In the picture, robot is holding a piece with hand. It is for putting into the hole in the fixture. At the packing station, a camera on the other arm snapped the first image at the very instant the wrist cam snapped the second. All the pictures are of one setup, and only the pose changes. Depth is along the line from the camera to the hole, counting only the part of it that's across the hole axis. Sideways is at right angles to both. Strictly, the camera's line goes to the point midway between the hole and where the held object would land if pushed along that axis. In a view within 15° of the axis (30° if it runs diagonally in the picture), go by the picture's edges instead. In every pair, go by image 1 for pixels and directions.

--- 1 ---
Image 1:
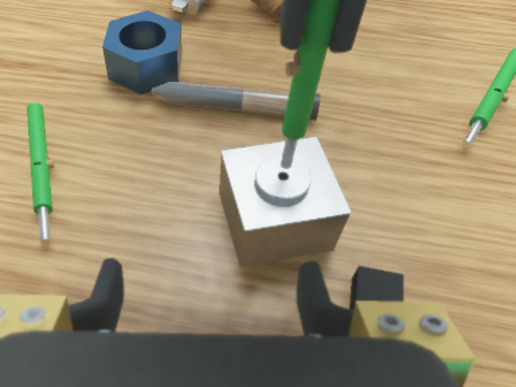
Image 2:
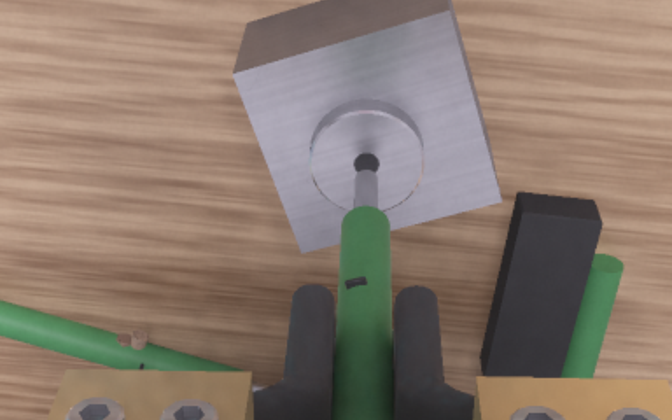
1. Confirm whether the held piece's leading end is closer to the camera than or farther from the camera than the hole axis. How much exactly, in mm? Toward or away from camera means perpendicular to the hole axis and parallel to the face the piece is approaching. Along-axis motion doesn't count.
0.0 mm
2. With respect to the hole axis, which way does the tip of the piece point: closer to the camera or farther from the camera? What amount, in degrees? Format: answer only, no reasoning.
0.0°
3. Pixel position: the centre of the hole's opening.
(283, 176)
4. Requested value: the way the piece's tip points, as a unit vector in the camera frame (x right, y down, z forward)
[0.01, 0.54, 0.84]

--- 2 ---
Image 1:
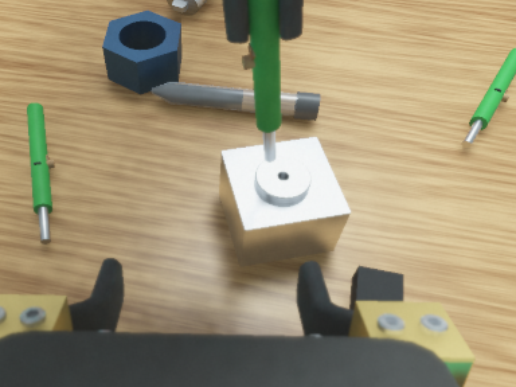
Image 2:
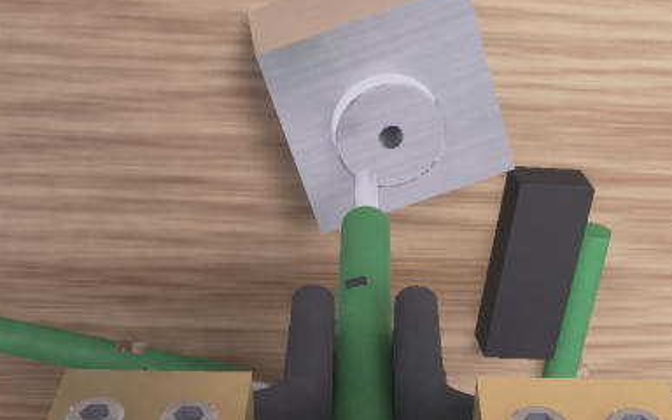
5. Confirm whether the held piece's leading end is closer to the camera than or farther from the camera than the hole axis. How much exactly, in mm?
3.0 mm closer
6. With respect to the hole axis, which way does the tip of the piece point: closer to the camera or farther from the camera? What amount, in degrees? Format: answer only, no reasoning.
3.5° farther
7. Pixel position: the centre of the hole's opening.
(283, 176)
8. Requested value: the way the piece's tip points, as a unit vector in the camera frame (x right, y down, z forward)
[0.17, 0.51, 0.84]

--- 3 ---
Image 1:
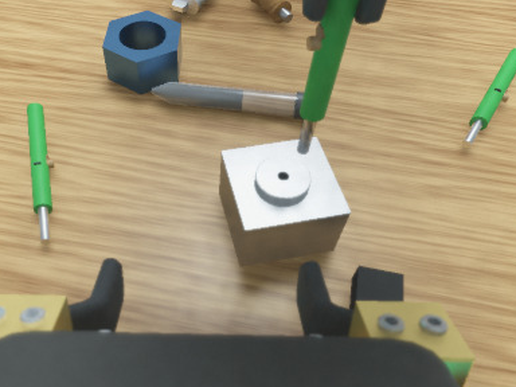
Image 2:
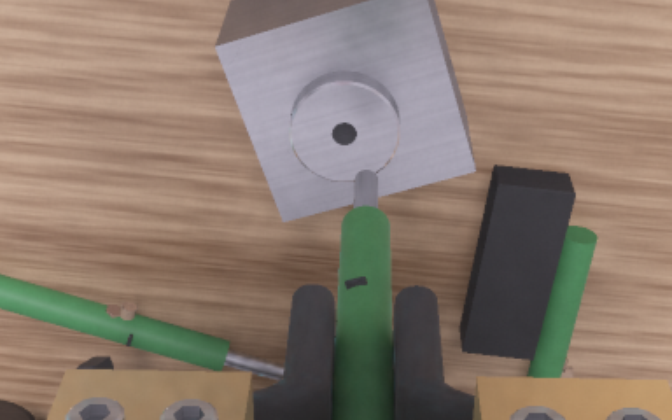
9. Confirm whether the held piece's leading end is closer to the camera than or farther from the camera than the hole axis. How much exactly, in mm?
0.6 mm closer
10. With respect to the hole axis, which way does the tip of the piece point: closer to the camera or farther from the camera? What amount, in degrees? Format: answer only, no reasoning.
0.0°
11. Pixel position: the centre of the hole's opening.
(283, 176)
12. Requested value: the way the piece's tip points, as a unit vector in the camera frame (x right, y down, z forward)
[0.01, 0.54, 0.84]

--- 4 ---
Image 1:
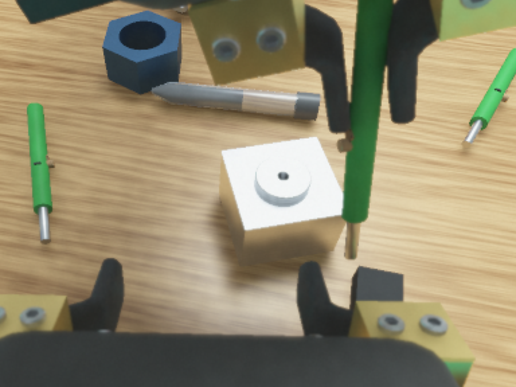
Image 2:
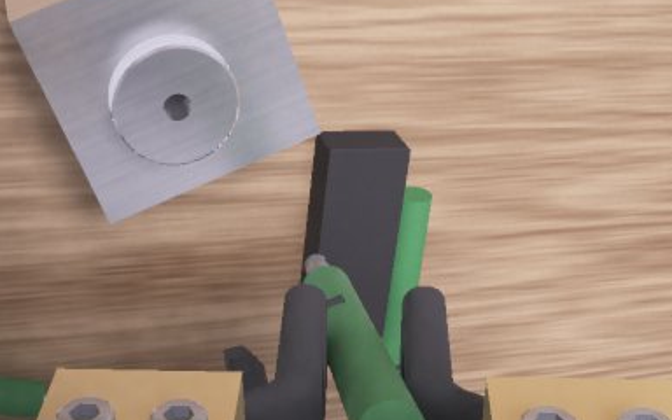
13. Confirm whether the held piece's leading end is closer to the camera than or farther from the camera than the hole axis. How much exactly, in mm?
21.8 mm closer
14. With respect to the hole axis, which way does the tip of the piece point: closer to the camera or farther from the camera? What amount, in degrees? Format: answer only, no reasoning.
14.2° closer
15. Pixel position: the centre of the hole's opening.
(283, 176)
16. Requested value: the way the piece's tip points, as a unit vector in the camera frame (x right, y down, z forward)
[0.13, 0.77, 0.63]

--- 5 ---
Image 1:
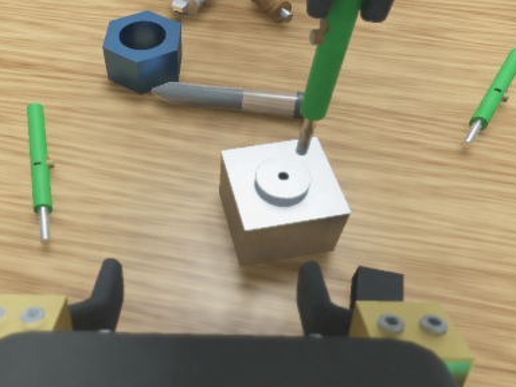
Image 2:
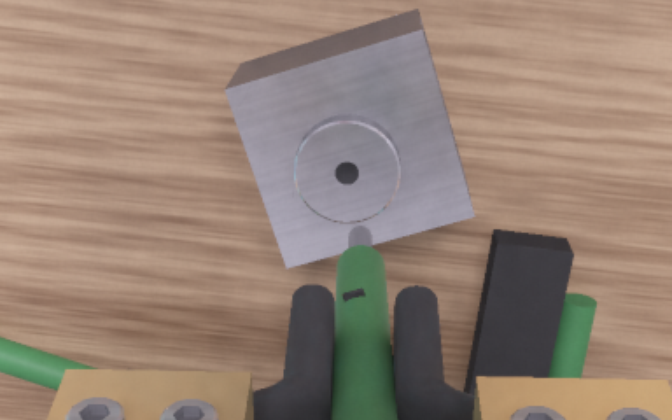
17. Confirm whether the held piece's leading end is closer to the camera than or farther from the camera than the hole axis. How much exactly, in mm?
4.5 mm closer
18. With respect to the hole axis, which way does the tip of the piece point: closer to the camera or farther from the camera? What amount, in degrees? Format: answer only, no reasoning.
2.1° closer
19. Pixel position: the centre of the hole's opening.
(283, 176)
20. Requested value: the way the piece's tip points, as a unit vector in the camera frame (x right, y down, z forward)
[-0.02, 0.56, 0.83]

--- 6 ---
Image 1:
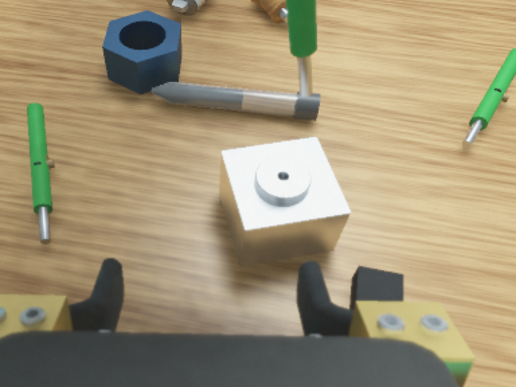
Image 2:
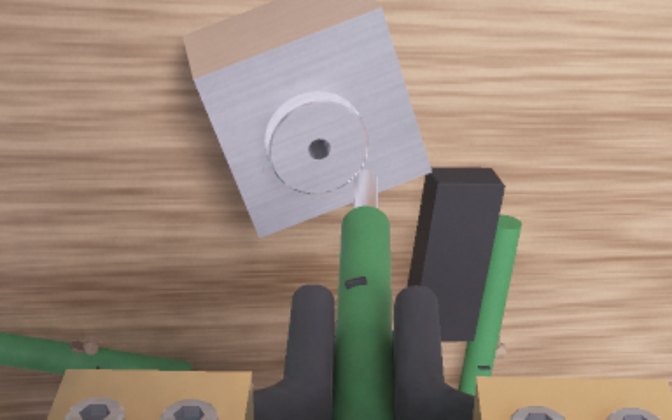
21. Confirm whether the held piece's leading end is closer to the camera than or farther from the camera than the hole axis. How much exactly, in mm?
7.3 mm farther
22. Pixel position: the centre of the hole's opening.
(283, 176)
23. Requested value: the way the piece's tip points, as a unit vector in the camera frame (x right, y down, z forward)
[0.24, 0.52, 0.82]
